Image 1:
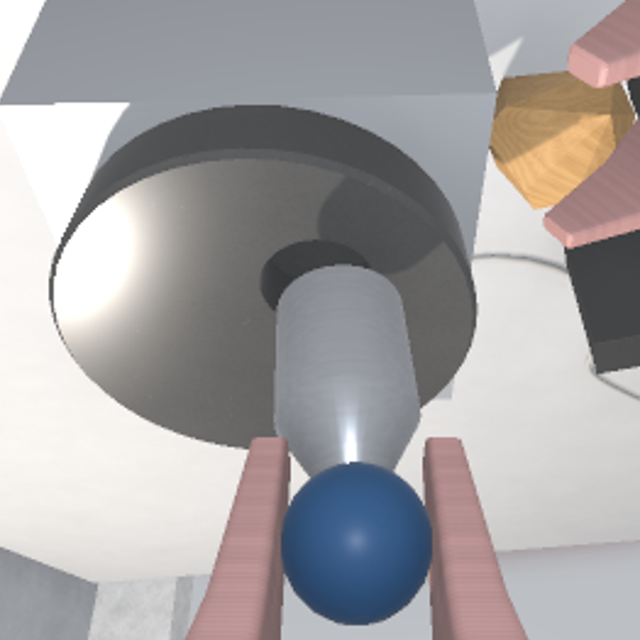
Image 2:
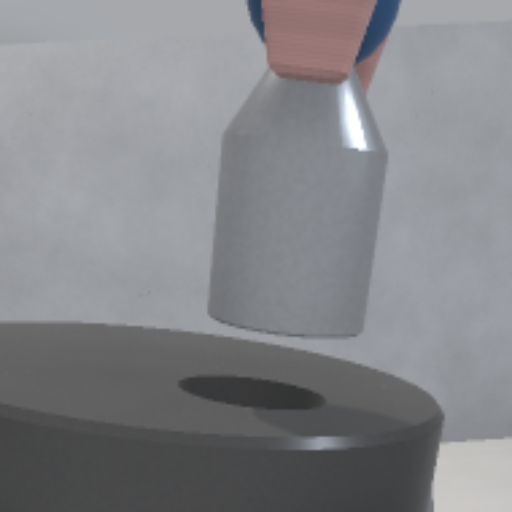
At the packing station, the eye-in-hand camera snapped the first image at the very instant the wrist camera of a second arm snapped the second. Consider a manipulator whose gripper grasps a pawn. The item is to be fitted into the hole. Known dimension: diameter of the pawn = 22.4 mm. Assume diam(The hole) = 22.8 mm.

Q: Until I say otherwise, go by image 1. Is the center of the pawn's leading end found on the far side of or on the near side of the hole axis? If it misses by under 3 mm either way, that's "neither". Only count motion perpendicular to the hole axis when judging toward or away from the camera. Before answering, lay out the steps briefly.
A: Image 1: leading end at x=339, y=310, hole at x=317, y=285
Image 2: leading end at x=285, y=323, hole at x=252, y=391
Let g be the gap along the axis, d the offset away from image 1's camera, and s the offset to the right in image 1
s ≈ 4.2 mm
In image 1 it looks 4.4 mm out along the axis: 0.67 g + 0.74 d - 0.02 s = 4.4
In image 2 it looks 10.3 mm out along the axis: 0.98 g + 0.04 d - 0.19 s = 10.3
Solving: g = 11.5 mm, d = -4.4 mm
Answer: near side
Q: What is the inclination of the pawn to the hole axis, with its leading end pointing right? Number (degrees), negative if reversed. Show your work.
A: Leading end at x=339, y=310
50 mm back along its center line: x=360, y=595
If it were straight, that would be at x=343, y=595
The difference has a component of 17.2 px right
At about 8.1 px/mm, that's 17.2 / 8.1 = 2.1 mm
Its back end leans asin(2.1 / 50) = 2° that way, so its leading end points left
Answer: -2
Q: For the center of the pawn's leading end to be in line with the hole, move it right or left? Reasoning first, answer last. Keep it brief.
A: Leading end at x=339, y=310, hole at x=317, y=285
Gap along the axis ≈ 11.4 mm
Pushed straight in, it lands at x=339, y=269
Its miss has a component of 21.4 px right
Scale that way ≈ 5.14 px/mm
Offset = 21.4 / 5.14 = 4.2 mm
Answer: left
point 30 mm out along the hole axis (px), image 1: x=314, y=409
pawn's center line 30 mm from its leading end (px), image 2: x=311, y=96
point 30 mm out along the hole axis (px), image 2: x=277, y=184
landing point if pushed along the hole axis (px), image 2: x=275, y=401
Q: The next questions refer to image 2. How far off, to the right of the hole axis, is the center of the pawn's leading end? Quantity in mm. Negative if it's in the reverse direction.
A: 3.5
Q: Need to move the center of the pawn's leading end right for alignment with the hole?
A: no
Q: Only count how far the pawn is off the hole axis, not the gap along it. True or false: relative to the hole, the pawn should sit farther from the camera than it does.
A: True
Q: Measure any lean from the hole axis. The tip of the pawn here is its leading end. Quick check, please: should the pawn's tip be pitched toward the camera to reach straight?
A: Yes
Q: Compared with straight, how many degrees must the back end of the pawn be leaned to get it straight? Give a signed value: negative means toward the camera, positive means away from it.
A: +2°
